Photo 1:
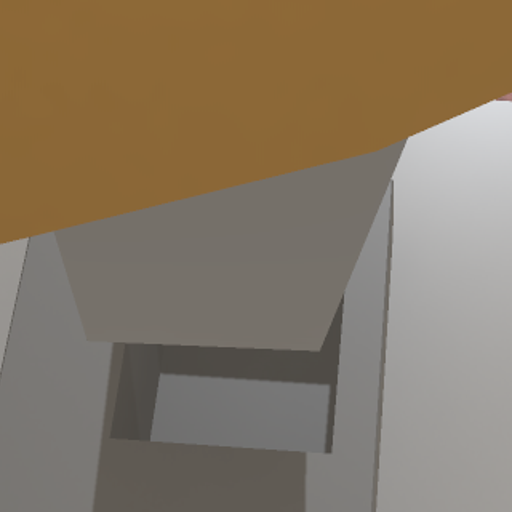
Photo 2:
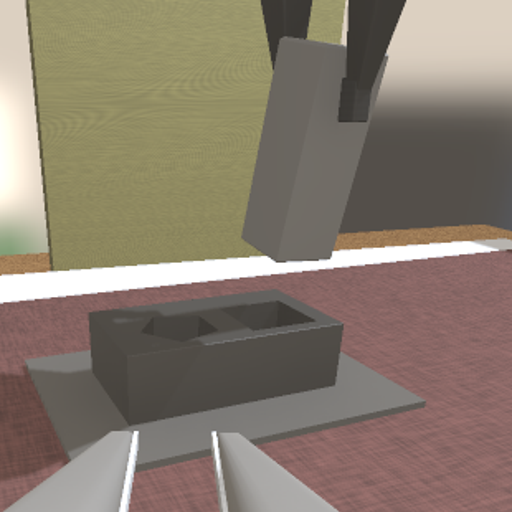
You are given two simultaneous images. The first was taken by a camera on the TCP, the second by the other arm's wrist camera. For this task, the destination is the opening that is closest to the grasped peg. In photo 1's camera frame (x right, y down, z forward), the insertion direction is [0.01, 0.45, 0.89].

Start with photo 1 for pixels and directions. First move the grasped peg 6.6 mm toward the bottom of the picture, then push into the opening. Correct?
No. Swing the grasped peg's tail end 9° left and 4° toward the bottom of the picture, pivoting on its leading end. Twist it 3° clockwise, as seen from its tail end. Then make that move, and slide it straight in.
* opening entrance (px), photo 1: [234, 332]
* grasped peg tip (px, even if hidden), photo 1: [214, 238]
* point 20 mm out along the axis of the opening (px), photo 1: [216, 303]
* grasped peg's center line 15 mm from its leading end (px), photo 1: [216, 197]
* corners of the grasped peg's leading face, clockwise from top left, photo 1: [124, 140], [317, 152], [310, 343], [98, 334]
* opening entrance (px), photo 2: [266, 314]
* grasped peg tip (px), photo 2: [284, 250]
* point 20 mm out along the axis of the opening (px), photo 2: [270, 272]
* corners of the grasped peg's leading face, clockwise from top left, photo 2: [244, 240], [292, 239], [326, 260], [276, 262]
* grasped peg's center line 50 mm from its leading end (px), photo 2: [313, 131]
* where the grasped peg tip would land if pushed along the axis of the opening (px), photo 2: [279, 313]
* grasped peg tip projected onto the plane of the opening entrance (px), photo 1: [240, 289]
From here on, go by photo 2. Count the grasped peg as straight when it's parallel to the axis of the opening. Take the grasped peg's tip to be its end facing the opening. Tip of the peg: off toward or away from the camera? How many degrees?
Away, 5°
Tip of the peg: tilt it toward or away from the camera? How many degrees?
Toward, 5°
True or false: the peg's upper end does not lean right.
false
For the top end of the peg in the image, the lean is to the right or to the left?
right
